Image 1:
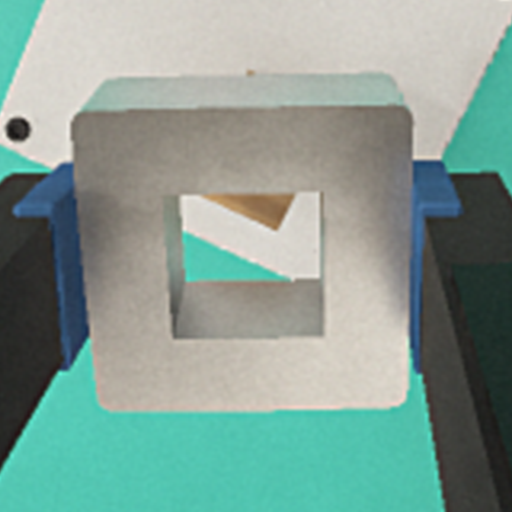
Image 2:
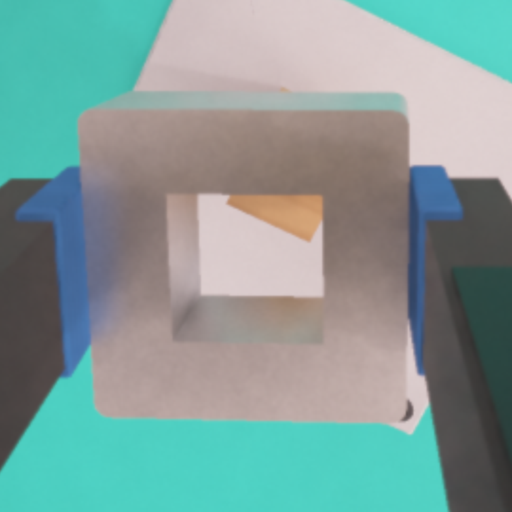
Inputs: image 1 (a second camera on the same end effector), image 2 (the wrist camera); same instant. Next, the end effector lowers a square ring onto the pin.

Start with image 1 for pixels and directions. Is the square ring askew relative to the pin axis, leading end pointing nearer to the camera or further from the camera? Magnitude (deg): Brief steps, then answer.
If it were straight, the square ring would be seen about 18° from end-on
It's seen about 20° from end-on
Its tail end leans 20 - 18 = 2° further from the camera, so its leading end points nearer to the camera
So: 2° nearer
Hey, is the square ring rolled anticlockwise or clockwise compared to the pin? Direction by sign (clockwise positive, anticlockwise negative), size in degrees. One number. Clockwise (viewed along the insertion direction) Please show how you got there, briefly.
Across its leading end, its midline runs from [107, 218] to [395, 213]
Matched to the pin, that would run from [117, 157] to [379, 272]
So it's rolled about 26° anticlockwise
So: -26
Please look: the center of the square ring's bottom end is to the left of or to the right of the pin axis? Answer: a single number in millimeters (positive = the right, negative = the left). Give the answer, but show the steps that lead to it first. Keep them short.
Leading end at [250, 216], pin at [254, 170]
Gap along the axis ≈ 27.9 mm
Pushed straight on, it lands at [262, 167]
Its miss has a component of 7.5 px to the right
Scale that way ≈ 5.7 px/mm
Offset = 7.5 / 5.7 = 1.3 mm
So: 1.3
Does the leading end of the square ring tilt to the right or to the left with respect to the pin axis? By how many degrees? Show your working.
Leading end at [250, 216]
10 mm back along its center line: [248, 241]
If it were straight, that would be at [244, 238]
The difference has a component of 3.7 px to the right
At about 7.2 px/mm, that's 3.7 / 7.2 = 0.5 mm
Its tail end leans asin(0.5 / 10) = 3° that way, so its leading end points to the left
So: 3° left
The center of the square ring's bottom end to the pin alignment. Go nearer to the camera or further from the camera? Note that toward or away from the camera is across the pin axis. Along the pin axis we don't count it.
further
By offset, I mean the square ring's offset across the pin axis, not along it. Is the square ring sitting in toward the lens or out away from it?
in
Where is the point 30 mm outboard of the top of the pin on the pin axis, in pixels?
[239, 224]
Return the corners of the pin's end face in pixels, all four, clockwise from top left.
[230, 107], [318, 148], [277, 231], [191, 192]
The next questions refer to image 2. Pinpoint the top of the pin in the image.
[287, 183]
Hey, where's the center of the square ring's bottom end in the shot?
[265, 231]
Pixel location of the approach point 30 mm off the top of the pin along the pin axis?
[274, 233]
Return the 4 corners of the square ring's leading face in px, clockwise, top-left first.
[119, 90], [408, 91], [405, 366], [133, 361]
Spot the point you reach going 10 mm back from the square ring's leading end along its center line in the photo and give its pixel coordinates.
[256, 250]
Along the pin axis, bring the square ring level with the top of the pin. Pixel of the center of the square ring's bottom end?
[279, 185]
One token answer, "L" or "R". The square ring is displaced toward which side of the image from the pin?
L
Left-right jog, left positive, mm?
-1.3 mm
